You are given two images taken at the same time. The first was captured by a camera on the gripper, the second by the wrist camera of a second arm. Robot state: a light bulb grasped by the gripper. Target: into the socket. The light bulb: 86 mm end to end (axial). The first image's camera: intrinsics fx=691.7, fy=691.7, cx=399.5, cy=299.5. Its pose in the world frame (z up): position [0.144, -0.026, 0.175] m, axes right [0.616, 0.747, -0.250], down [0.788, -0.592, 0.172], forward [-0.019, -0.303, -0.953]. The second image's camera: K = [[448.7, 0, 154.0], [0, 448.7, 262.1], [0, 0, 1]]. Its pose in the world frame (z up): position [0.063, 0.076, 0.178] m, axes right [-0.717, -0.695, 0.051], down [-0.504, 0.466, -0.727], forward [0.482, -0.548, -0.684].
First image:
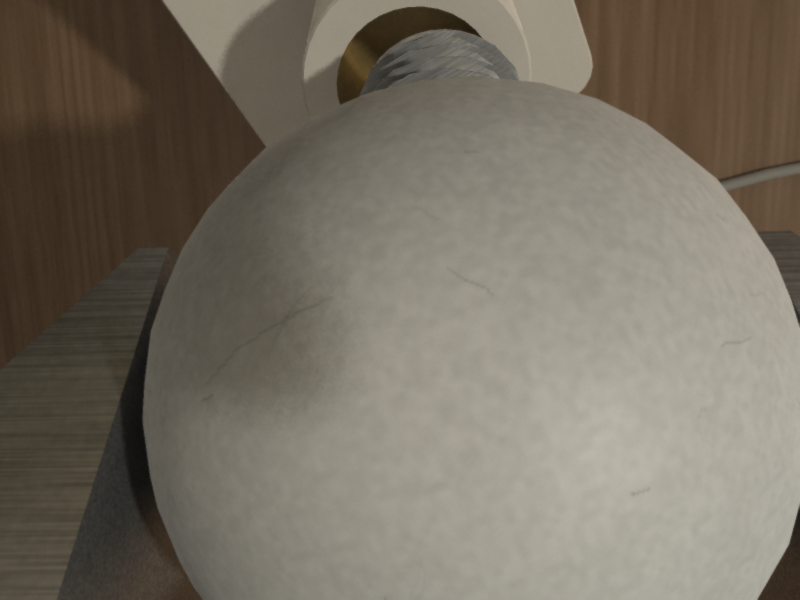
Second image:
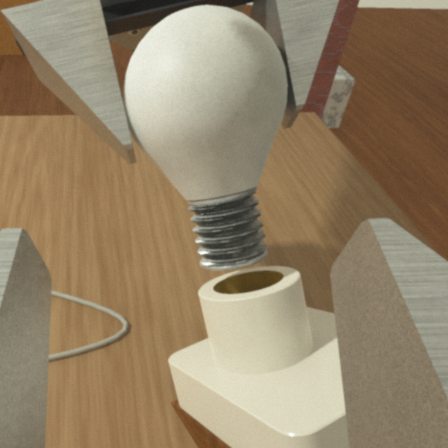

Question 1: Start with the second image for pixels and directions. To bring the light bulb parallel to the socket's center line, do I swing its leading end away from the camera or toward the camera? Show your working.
If it were straight, the light bulb would be seen about 77° from end-on
It's seen about 75° from end-on
Its rear end leans 77 - 75 = 2° toward the camera, so its leading end points away from the camera
Answer: Toward
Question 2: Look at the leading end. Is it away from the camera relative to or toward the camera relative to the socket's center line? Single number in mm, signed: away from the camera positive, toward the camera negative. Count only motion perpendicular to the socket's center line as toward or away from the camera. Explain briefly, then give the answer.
The second image: leading end at (233, 260), socket at (247, 281)
The first image: leading end at (440, 108), socket at (416, 88)
Let g be the gap along the axis, d the offset away from the second image's camera, and s the offset to the right in the second image
s ≈ -3.4 mm
In the second image it looks 8.6 mm out along the axis: 0.96 g + 0.28 d = 8.6
In the first image it looks 3.4 mm out along the axis: 0.43 g + 0.88 d - 0.18 s = 3.4
Solving: g = 9.4 mm, d = -1.4 mm
Answer: -1.4
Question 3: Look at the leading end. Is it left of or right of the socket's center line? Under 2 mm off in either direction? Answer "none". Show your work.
Leading end at (233, 260), socket at (247, 281)
Gap along the axis ≈ 9.4 mm
Pushed straight in, it lands at (239, 284)
Its miss has a component of 9.1 px left
Scale that way ≈ 2.7 px/mm
Offset = 9.1 / 2.7 = 3.4 mm
Answer: Left
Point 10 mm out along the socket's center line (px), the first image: (418, 116)
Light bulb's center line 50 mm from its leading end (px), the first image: (458, 328)
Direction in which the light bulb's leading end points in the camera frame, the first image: [0.01, -0.65, 0.76]
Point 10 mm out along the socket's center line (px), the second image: (242, 256)
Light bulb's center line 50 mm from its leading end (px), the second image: (208, 123)
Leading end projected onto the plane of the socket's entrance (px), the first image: (437, 81)
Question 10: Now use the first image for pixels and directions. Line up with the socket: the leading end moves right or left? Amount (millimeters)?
Left, 3.6 mm
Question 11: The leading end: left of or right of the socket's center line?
Right
